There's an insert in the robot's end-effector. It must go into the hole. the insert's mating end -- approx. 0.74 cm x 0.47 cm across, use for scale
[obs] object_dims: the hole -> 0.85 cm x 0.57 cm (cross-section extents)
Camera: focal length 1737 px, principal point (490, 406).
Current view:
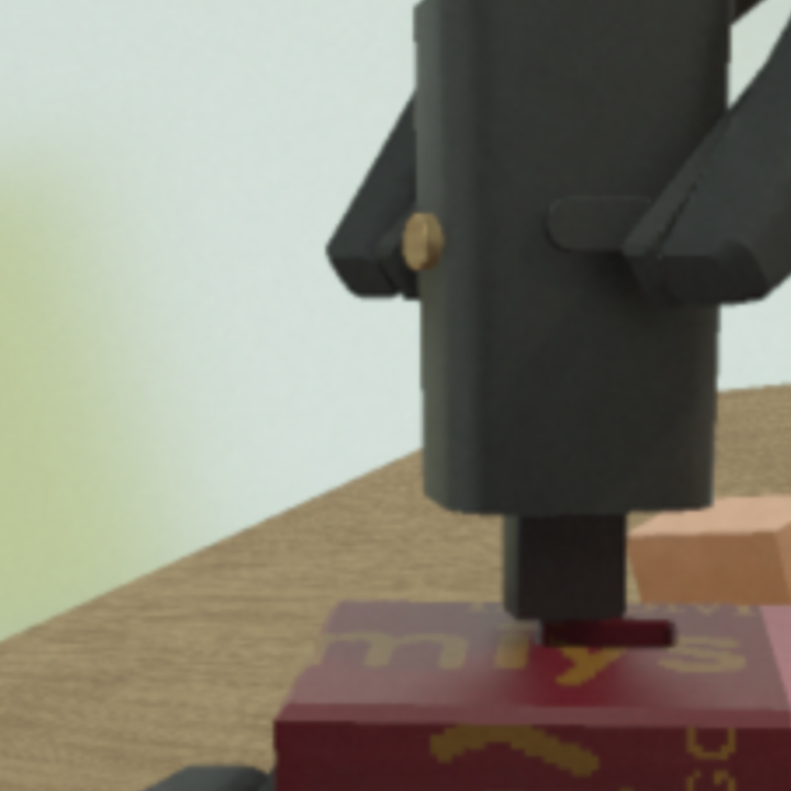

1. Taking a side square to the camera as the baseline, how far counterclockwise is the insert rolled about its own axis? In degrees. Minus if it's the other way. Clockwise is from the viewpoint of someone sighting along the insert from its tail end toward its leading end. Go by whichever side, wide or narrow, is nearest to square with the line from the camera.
15

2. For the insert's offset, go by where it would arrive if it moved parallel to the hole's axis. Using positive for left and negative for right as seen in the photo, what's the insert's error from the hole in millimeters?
+2.8 mm

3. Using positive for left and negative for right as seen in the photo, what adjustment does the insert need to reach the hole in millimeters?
-2.8 mm

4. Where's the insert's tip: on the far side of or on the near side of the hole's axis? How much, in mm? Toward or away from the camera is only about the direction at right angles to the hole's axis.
Far side, 1.2 mm

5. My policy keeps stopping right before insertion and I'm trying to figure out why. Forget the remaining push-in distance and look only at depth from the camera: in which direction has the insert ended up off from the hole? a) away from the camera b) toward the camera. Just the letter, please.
a

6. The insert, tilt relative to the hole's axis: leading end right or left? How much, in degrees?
0°

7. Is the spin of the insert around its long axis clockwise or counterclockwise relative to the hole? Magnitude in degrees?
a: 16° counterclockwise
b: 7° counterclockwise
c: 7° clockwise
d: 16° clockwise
a

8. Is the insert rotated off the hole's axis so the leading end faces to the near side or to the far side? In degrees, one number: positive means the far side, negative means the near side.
-6

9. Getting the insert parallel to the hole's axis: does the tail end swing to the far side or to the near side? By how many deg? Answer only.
Near side, 6°

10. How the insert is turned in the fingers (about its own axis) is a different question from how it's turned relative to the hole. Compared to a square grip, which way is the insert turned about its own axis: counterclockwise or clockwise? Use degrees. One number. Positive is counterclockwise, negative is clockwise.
-32
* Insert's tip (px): (563, 613)
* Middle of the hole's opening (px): (606, 632)
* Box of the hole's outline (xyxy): [539, 618, 674, 647]
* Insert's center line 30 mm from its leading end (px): (567, 150)
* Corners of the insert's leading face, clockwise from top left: (500, 608), (607, 604), (628, 618), (516, 622)
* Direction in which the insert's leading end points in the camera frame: [-0.01, 1.00, 0.07]

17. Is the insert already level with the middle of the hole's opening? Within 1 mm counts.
Yes
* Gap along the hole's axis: 0.9 mm
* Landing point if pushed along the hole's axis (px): (563, 627)
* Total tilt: 6°
